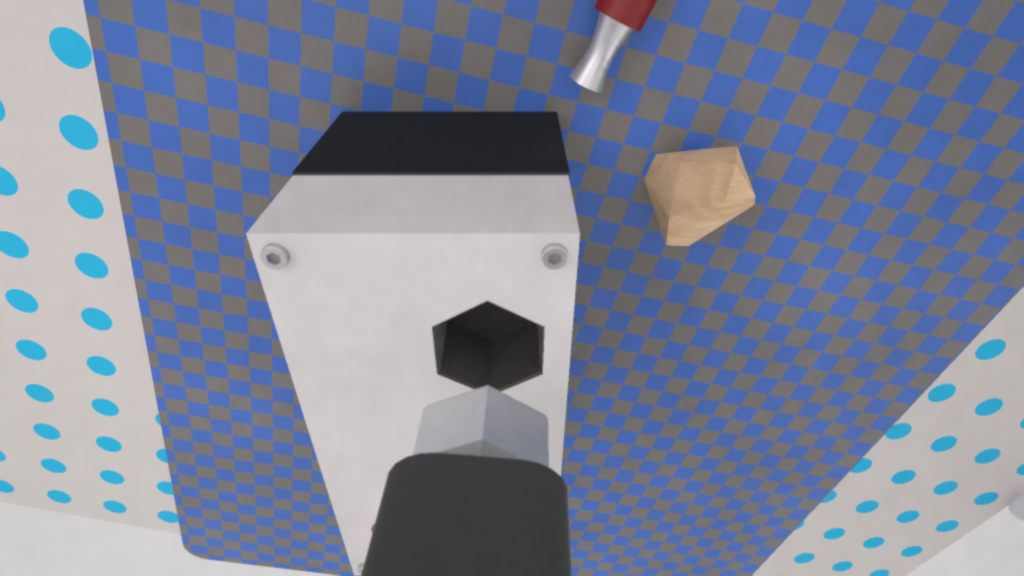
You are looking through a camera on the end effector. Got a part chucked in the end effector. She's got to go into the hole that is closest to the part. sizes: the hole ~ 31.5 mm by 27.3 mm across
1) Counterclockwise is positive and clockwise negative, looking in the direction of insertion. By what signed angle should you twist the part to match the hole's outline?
+4°

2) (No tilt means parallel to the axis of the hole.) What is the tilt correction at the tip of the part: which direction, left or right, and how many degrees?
Left, 2°
